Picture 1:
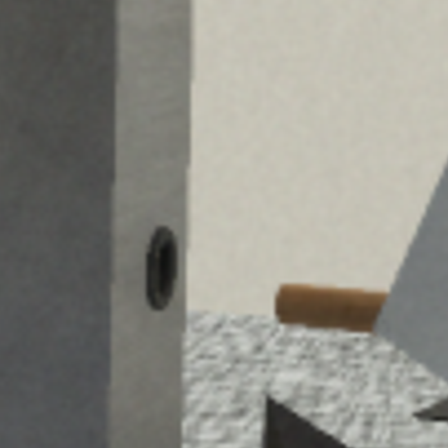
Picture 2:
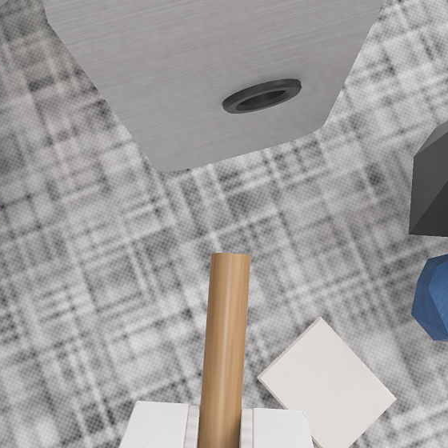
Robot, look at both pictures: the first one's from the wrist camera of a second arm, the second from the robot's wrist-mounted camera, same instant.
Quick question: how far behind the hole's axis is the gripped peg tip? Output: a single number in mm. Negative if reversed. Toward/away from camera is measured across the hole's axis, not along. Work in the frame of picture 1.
-10.3
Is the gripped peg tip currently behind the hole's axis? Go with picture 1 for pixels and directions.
no
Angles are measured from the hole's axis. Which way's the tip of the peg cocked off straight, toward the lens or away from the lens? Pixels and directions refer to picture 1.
Away
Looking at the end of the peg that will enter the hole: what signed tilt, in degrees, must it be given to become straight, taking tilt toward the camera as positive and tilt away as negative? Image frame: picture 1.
19.2°
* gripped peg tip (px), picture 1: [286, 304]
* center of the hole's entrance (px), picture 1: [165, 268]
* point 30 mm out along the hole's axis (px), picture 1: [368, 285]
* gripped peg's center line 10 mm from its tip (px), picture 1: [347, 309]
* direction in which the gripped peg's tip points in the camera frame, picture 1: [-0.79, -0.04, 0.61]
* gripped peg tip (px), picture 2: [231, 255]
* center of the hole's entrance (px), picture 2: [263, 100]
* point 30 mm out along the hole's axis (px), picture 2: [319, 296]
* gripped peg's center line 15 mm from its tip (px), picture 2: [223, 360]
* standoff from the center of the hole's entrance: 20.9 mm
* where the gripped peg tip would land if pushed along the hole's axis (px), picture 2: [195, 121]
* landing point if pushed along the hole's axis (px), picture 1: [142, 291]
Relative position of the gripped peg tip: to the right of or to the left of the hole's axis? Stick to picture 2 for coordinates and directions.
left
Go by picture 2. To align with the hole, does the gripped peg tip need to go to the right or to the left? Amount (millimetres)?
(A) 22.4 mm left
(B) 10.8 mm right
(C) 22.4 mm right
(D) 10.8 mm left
B
